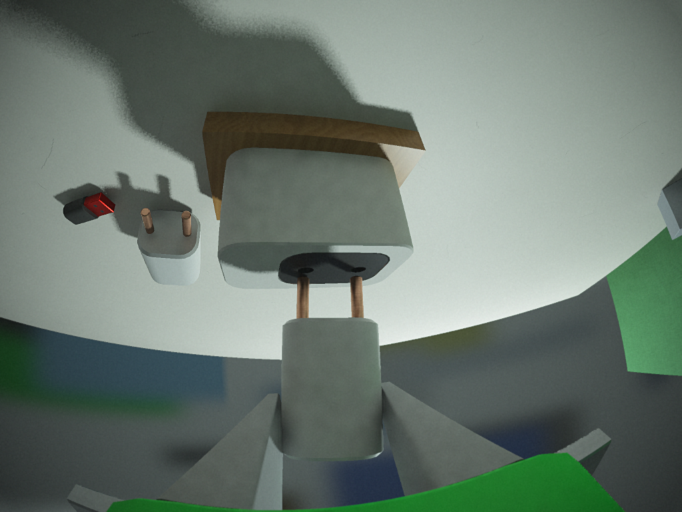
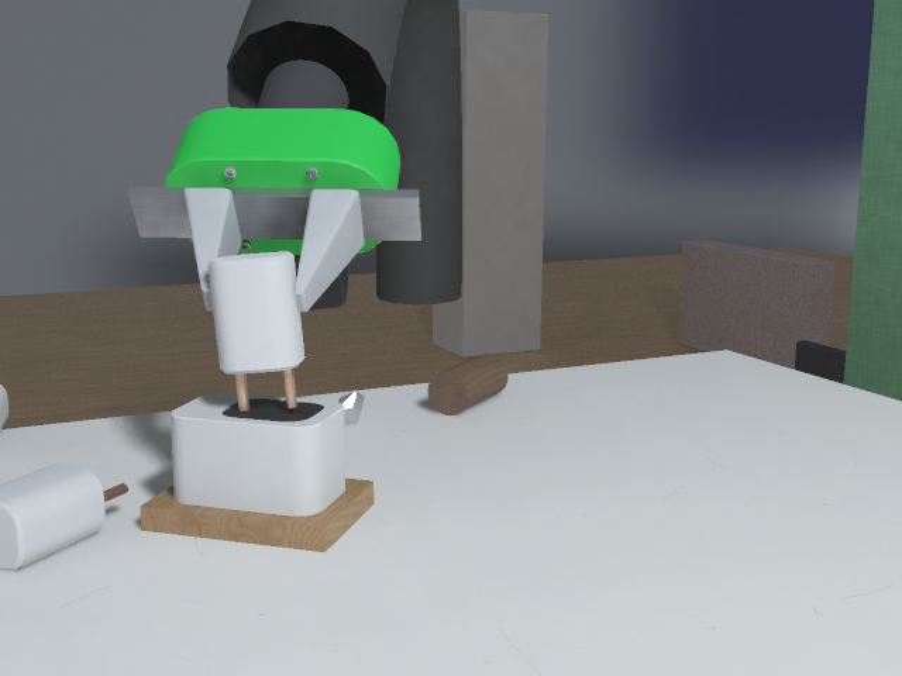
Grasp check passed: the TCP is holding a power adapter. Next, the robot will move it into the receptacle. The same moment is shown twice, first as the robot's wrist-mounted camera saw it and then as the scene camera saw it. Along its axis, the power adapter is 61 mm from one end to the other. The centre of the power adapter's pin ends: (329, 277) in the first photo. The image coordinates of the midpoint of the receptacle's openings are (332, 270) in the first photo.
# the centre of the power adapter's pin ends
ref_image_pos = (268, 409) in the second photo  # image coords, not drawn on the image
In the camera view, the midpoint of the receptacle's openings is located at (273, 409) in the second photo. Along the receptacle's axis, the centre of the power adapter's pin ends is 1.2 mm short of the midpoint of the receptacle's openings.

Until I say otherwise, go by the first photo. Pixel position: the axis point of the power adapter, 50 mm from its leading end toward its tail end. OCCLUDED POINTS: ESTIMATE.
(331, 420)

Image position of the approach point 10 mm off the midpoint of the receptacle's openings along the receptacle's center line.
(335, 297)

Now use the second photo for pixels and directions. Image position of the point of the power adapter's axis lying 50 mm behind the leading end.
(254, 284)

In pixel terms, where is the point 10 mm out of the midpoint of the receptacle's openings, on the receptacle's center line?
(272, 385)

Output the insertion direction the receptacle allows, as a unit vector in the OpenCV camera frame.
[-0.01, 0.98, 0.20]

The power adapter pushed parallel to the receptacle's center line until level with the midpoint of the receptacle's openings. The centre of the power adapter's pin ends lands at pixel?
(268, 412)

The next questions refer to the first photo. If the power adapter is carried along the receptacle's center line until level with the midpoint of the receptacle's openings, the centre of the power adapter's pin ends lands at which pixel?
(329, 274)

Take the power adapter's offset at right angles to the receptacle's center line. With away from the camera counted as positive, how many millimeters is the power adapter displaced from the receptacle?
4.1 mm

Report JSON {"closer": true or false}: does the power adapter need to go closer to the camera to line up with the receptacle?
{"closer": true}

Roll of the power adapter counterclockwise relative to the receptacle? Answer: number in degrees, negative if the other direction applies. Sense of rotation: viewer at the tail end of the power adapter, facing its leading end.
12

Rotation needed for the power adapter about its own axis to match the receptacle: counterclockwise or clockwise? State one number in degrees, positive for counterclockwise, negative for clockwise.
-12

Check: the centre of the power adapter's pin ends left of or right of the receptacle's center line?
left

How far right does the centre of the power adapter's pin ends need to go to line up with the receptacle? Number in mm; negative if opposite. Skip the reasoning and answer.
1.3

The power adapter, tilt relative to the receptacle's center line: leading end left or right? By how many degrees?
right, 5 deg

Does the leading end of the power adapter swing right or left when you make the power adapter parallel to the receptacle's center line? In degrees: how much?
left, 5 deg

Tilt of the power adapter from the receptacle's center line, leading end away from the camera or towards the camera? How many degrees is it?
away, 2 deg

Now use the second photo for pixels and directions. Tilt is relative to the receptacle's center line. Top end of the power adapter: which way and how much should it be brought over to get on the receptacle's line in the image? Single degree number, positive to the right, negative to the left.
5°

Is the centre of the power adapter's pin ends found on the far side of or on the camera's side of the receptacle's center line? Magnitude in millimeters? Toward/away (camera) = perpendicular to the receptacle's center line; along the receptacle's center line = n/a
camera's side, 3.9 mm

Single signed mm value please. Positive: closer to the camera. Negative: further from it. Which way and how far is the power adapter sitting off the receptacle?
3.9
